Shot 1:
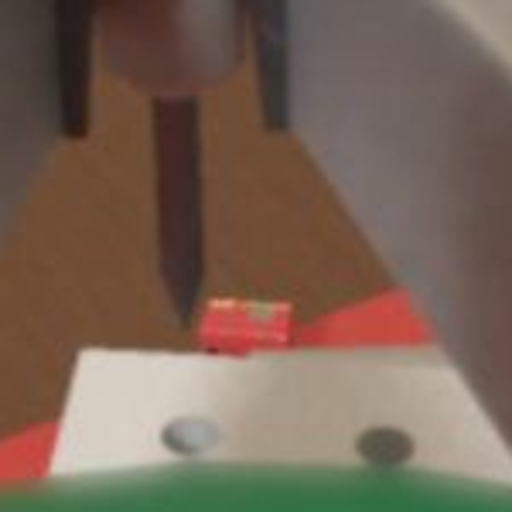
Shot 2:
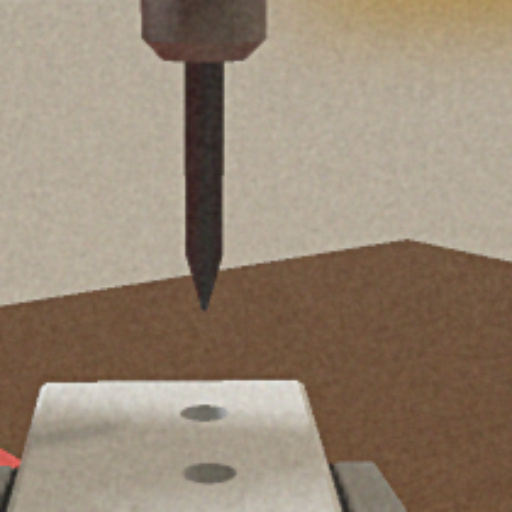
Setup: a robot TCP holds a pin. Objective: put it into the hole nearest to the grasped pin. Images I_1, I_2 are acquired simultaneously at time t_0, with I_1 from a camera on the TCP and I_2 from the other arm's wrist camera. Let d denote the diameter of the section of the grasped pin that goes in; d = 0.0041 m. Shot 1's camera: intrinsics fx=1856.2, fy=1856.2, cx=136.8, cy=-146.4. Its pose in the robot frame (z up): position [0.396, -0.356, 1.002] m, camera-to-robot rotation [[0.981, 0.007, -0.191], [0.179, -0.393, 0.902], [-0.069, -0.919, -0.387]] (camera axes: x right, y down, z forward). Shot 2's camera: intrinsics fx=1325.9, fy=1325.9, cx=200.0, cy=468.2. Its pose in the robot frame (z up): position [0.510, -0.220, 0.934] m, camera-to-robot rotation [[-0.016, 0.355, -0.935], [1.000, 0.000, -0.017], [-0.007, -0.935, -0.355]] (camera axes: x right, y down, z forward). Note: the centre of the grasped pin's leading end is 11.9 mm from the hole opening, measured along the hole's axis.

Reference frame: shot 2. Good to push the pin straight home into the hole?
Yes. It's lined up and straight, so guide it straight in.
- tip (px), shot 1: (185, 329)
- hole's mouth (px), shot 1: (190, 435)
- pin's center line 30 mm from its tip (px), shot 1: (171, 34)
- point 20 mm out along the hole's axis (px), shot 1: (181, 253)
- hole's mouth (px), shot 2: (204, 413)
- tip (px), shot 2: (204, 310)
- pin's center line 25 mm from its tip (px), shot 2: (204, 72)
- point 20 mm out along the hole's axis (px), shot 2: (204, 237)
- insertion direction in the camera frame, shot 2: [0.00, 0.93, 0.38]
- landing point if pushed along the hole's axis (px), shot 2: (204, 413)
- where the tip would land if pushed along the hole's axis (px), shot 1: (190, 435)
